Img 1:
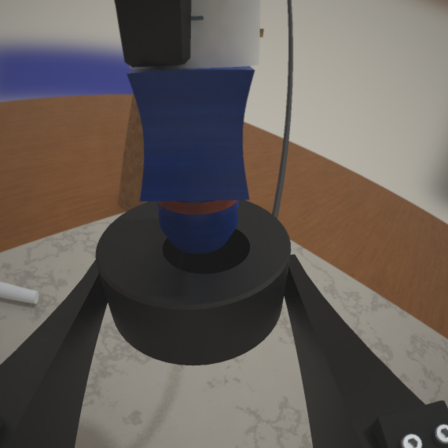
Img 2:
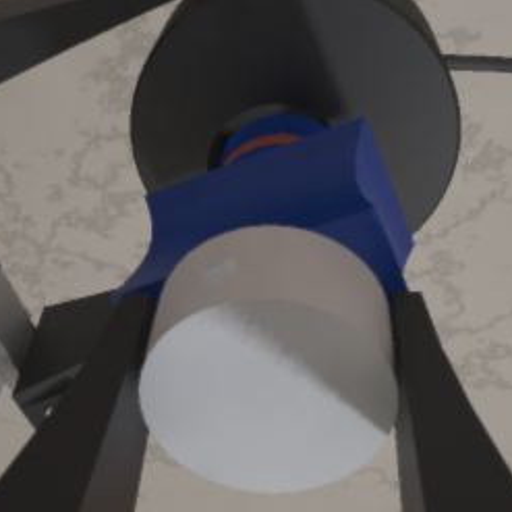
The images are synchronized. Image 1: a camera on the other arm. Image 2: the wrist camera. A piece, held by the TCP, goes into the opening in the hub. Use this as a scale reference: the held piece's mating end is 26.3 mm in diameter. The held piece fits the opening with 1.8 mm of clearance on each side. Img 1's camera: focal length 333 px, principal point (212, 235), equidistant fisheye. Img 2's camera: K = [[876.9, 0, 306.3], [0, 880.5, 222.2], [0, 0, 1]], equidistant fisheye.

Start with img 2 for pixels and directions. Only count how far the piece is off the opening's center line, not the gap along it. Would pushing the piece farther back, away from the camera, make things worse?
No
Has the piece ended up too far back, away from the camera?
No
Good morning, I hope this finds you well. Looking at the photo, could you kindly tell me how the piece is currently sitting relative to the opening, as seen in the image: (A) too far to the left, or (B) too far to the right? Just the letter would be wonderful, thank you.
B
